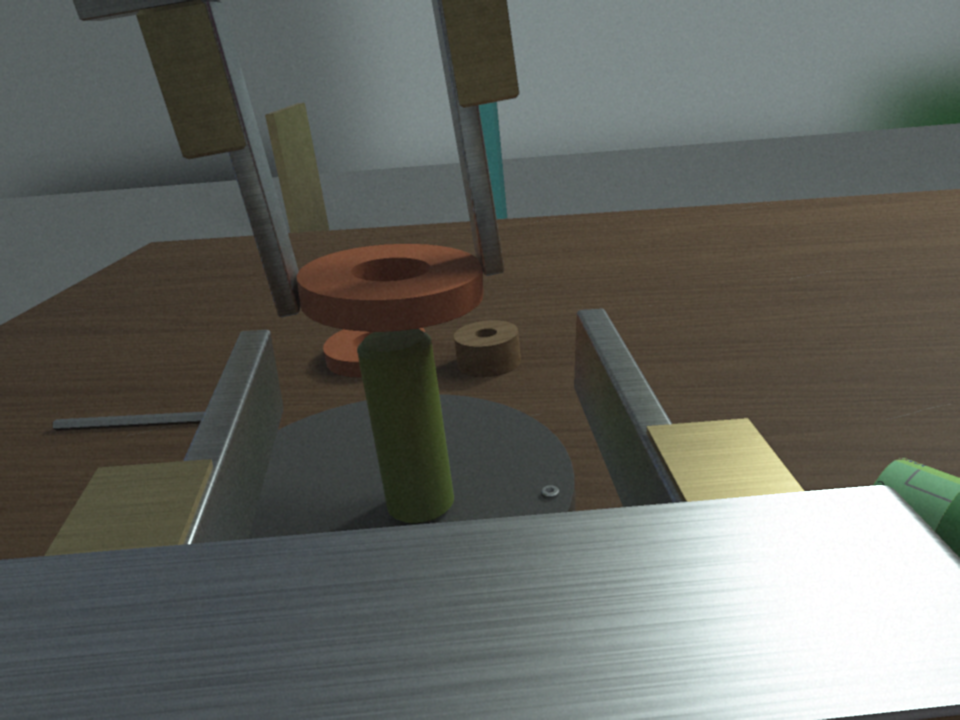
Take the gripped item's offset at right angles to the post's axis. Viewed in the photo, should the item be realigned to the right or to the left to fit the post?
Left
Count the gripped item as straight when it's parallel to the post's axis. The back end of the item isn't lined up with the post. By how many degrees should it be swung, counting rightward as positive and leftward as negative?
-5°
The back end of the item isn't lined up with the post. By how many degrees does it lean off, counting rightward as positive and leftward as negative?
+5°
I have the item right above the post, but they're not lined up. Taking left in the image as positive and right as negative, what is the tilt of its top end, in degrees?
-5°
